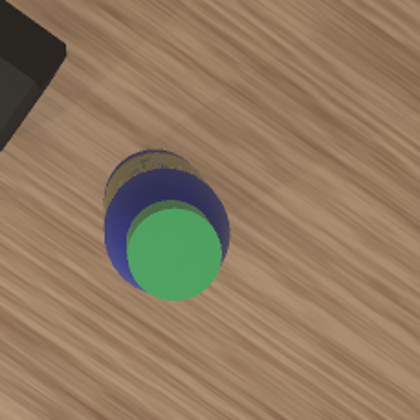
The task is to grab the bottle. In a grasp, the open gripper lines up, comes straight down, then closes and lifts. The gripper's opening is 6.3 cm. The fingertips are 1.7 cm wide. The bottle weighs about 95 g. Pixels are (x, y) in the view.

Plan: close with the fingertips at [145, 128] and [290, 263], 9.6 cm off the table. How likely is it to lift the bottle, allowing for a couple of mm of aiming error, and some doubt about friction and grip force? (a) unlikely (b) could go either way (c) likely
a
